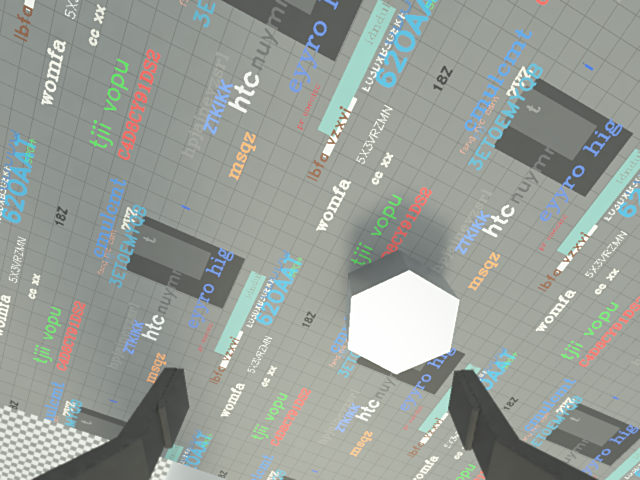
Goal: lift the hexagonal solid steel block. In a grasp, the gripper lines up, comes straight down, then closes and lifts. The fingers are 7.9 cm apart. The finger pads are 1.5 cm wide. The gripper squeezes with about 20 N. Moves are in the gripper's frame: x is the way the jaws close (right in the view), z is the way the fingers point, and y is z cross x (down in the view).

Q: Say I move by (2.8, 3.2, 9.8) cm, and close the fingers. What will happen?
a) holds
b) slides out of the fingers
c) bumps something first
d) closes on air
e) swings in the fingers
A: c
